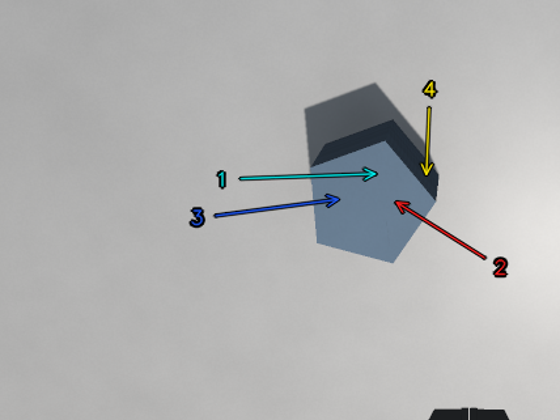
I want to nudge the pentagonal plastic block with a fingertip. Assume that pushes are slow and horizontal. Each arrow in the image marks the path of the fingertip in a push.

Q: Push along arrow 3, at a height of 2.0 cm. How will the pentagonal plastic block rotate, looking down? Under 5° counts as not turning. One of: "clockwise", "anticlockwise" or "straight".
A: straight

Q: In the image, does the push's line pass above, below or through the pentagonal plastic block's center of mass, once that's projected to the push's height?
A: Through it

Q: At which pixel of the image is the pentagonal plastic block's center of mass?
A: (373, 189)

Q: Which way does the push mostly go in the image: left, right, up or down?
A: right

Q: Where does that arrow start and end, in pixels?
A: From (215, 215) to (337, 199)
